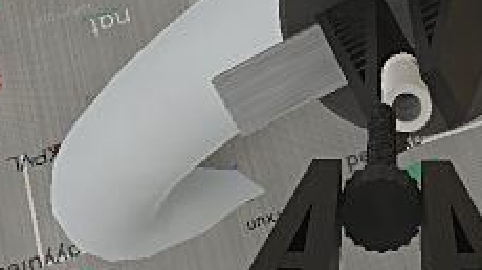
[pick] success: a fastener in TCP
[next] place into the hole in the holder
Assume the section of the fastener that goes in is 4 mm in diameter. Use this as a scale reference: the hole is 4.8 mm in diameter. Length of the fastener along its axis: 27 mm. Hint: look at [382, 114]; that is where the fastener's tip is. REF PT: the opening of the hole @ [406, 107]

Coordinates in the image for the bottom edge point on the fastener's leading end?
[382, 127]

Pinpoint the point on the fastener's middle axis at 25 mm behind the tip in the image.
[381, 206]

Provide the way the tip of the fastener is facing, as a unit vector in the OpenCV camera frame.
[-0.01, -0.25, 0.97]

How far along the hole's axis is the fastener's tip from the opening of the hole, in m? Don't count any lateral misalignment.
Unclear when looking along the axis: roughly 0.0050 to 0.0210 m. A side view would help.

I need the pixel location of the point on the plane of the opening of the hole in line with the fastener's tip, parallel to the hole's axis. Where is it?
[382, 93]

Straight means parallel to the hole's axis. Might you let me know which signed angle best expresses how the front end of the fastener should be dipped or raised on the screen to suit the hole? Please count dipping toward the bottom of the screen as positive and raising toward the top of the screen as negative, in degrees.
+10°

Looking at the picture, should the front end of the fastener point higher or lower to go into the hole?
lower

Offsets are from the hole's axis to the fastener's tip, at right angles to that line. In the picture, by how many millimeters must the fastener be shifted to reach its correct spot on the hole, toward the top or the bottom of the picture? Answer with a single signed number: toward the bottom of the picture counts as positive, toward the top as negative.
+2.3 mm
